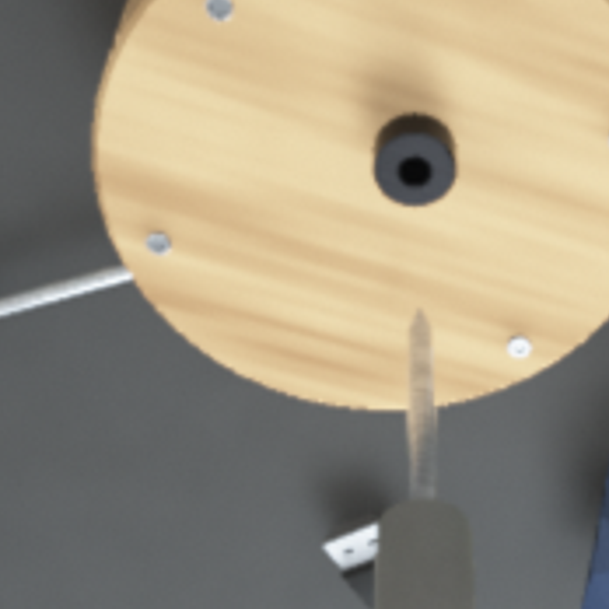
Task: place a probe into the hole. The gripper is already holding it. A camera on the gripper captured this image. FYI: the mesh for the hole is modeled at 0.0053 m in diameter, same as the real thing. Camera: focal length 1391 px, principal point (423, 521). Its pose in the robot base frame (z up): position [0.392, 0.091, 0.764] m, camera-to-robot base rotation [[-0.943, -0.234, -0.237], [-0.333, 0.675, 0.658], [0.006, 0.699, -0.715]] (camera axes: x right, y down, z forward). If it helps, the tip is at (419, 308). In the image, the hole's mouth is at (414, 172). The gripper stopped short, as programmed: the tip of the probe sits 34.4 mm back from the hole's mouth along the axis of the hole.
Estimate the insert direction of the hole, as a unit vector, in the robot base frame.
[0.00, 0.00, -1.00]
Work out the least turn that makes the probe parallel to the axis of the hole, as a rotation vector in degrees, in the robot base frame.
[0, 0, 0]
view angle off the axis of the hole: 30°
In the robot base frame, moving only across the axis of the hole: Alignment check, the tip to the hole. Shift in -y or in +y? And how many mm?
0.2 mm +y
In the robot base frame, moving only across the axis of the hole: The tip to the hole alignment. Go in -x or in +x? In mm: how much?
0.6 mm +x
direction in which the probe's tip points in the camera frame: [-0.01, -0.70, 0.72]
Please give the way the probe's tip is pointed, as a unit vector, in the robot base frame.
[0.00, 0.01, -1.00]
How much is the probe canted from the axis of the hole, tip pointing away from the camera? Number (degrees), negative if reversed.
0
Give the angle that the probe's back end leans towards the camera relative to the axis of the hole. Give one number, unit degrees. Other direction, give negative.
0
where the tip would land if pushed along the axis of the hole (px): (419, 171)
